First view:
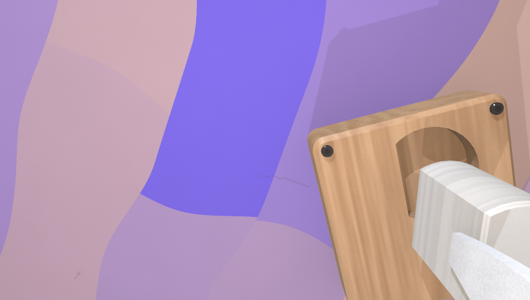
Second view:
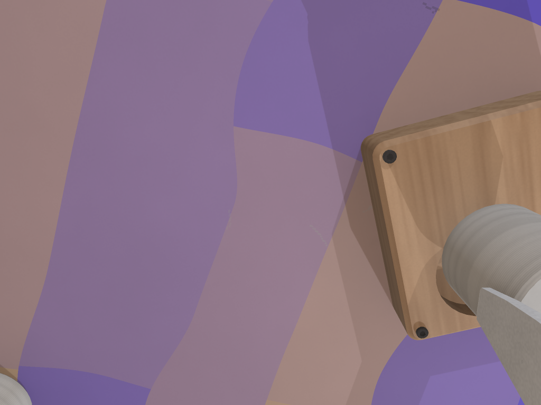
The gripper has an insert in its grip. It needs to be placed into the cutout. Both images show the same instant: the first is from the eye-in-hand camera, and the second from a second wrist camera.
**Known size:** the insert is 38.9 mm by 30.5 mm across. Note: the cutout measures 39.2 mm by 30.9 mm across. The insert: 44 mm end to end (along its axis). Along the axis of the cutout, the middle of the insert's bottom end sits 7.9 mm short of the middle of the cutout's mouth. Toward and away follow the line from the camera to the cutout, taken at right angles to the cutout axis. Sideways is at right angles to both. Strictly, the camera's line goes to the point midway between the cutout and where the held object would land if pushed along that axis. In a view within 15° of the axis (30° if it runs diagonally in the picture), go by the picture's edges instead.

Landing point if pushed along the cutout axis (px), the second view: (483, 245)

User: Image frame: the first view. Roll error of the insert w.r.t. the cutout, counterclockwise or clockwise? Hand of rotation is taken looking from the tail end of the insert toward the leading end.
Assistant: Clockwise

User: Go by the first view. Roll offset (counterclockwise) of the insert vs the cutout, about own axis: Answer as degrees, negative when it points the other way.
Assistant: -15
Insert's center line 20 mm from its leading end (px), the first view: (470, 230)

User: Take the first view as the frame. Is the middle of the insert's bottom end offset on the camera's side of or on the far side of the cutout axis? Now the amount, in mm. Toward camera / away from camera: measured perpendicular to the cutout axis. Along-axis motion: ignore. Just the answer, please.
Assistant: 9 mm to the far side
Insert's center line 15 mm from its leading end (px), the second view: (518, 272)
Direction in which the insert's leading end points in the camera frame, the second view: [0.01, -0.28, 0.96]
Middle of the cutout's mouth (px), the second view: (486, 272)
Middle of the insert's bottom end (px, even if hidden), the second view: (494, 254)
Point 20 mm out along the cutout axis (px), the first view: (454, 190)

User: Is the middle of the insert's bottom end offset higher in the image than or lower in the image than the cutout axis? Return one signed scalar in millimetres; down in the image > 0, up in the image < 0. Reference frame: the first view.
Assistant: +7

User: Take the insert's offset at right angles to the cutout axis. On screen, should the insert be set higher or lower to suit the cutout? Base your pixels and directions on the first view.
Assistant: higher
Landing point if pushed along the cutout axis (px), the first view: (433, 200)
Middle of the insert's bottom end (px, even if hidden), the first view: (442, 207)
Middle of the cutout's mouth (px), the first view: (429, 174)
